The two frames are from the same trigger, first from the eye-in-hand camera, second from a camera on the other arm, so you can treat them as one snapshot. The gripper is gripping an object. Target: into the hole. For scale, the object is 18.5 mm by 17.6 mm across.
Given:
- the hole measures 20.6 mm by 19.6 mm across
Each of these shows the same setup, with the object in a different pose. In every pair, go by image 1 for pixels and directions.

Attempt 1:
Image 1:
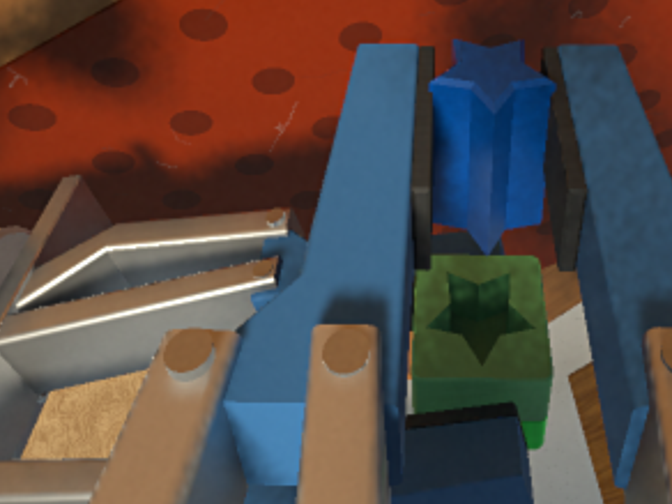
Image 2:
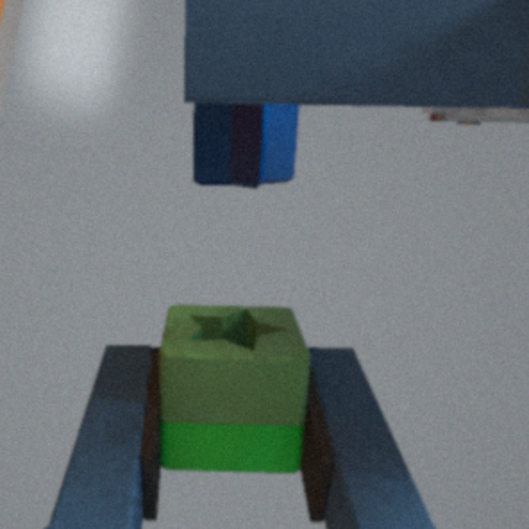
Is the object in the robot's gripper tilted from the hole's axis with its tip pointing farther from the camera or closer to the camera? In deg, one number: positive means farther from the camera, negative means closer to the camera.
0.0

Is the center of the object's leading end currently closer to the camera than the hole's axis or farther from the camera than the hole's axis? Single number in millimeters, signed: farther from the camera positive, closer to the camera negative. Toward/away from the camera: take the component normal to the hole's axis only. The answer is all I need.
0.0

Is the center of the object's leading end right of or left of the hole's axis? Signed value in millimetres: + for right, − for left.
0.0

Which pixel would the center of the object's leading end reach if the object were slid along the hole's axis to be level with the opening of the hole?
(480, 311)

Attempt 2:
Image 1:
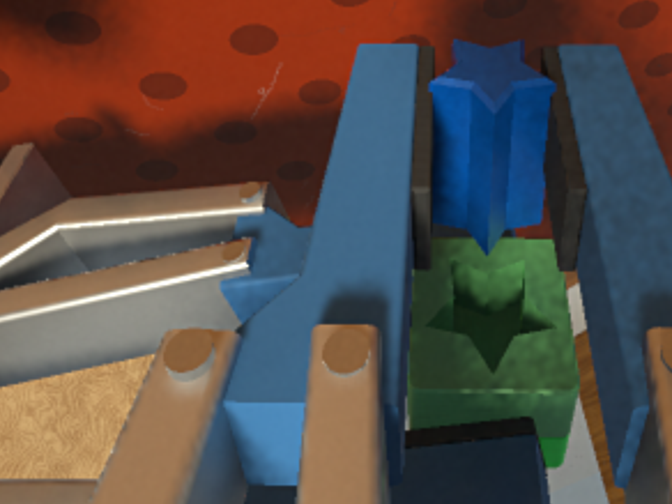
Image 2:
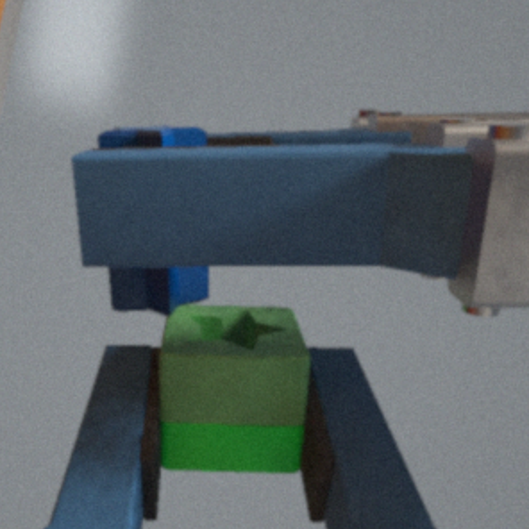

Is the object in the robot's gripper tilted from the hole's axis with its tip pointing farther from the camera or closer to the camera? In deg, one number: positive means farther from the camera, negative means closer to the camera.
-2.2

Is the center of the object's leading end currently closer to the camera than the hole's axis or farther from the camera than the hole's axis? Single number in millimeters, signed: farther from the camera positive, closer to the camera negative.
14.2

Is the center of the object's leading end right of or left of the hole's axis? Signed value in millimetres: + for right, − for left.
-1.8

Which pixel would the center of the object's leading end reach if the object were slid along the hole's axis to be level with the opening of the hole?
(483, 231)
